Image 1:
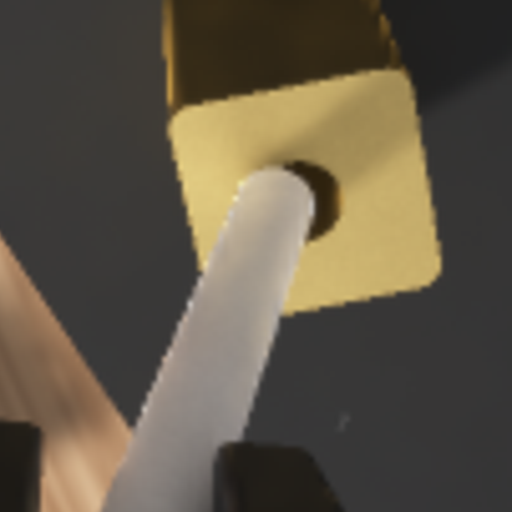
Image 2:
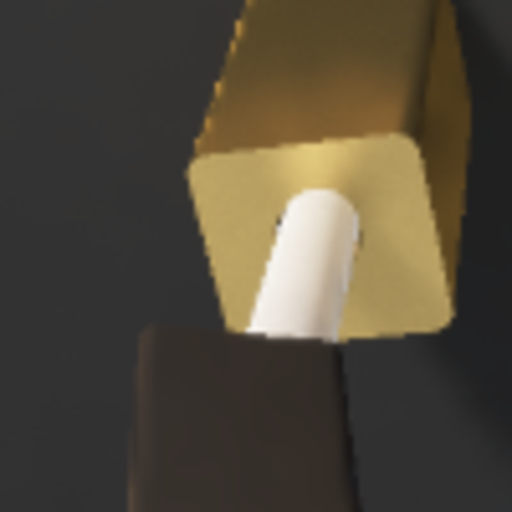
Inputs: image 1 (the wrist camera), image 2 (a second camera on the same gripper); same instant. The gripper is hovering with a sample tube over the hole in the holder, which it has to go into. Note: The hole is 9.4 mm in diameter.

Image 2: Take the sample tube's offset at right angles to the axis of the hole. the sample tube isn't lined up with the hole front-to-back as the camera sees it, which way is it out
forward, toward the camera
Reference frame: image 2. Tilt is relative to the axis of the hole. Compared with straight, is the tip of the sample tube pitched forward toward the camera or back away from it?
The tip is pitched back away from the camera.
